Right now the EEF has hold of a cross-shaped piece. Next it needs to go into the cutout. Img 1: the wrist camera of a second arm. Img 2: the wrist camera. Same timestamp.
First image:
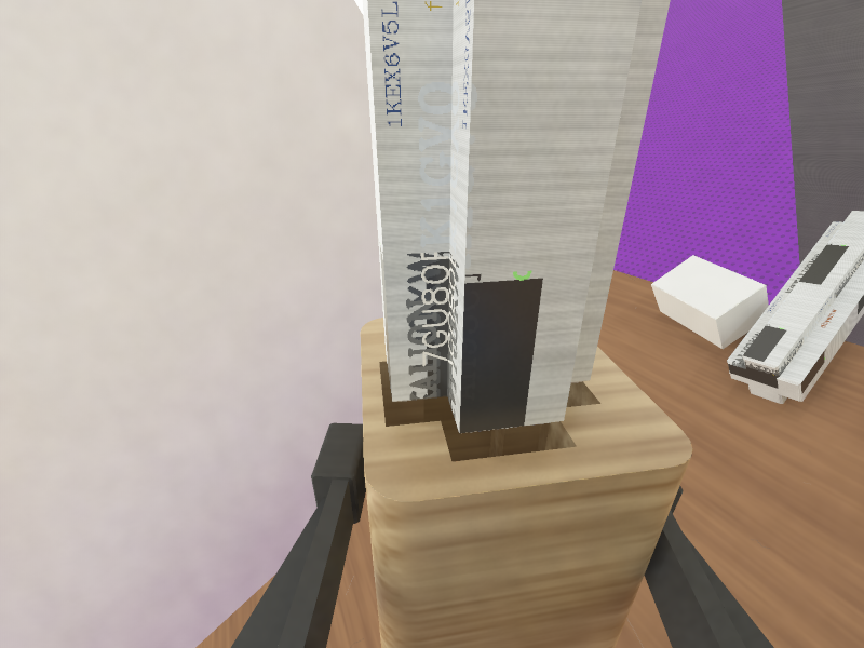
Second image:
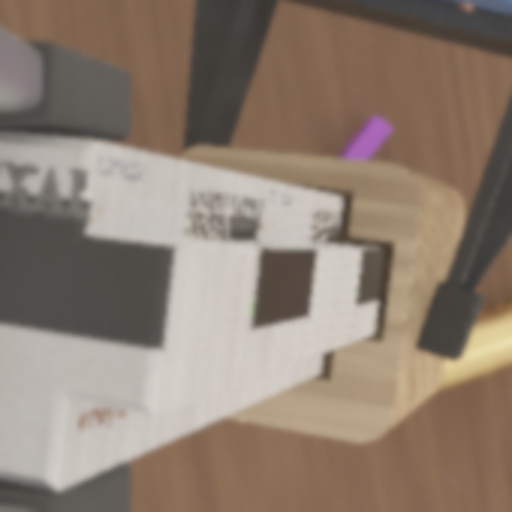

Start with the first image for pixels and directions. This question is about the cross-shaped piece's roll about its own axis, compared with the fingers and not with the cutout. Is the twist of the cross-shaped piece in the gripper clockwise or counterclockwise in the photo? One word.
clockwise
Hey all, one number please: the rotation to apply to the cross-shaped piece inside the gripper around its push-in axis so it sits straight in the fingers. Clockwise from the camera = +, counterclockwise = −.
-7°
